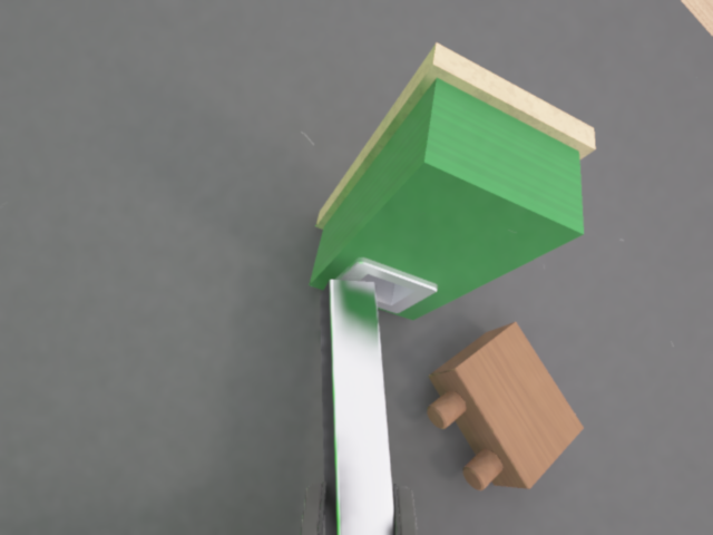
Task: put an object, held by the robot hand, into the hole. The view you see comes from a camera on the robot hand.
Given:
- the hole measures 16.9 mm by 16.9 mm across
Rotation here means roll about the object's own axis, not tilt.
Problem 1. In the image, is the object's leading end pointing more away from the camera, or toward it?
Away
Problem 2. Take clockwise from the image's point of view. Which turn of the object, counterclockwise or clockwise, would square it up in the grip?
Counterclockwise
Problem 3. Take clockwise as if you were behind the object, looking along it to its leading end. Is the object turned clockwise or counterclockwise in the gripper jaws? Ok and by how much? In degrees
16 degrees clockwise
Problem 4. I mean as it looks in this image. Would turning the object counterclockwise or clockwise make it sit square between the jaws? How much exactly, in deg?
16 degrees counterclockwise
